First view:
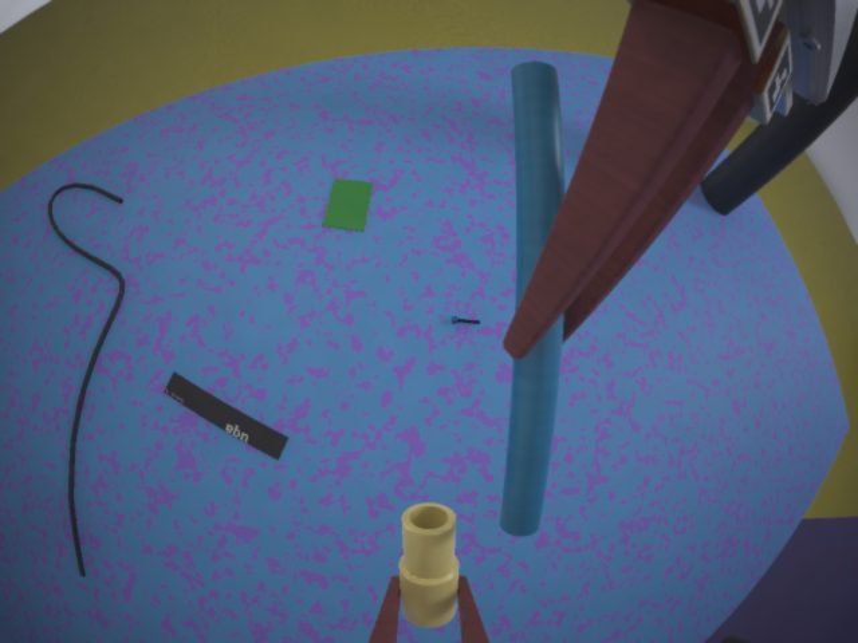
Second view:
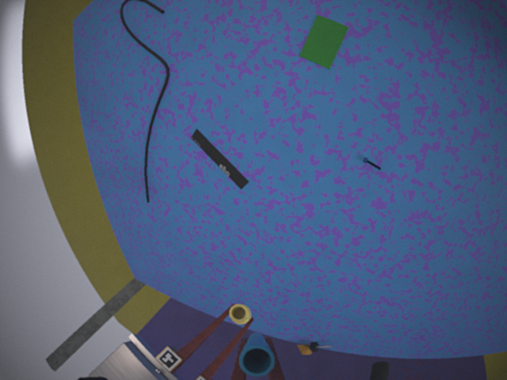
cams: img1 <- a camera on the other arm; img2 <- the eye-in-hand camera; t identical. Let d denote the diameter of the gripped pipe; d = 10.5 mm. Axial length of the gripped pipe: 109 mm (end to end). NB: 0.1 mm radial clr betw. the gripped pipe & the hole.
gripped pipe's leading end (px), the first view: (519, 523)
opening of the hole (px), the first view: (428, 517)
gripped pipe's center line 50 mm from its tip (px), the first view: (538, 333)
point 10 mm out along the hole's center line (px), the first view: (428, 488)
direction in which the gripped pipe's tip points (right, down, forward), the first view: [0.00, 0.99, 0.15]
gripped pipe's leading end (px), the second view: (256, 338)
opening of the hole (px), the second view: (238, 313)
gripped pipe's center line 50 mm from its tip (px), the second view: (256, 344)
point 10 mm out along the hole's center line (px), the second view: (237, 312)
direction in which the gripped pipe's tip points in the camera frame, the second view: [0.01, 0.56, 0.83]
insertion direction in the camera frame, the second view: [0.01, 0.56, 0.83]
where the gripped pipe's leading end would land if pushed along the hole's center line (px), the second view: (256, 338)
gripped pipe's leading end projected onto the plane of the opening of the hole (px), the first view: (518, 532)

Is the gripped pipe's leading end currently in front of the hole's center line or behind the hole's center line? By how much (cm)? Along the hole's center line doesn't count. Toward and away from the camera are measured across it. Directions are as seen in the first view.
in front, 0.47 cm
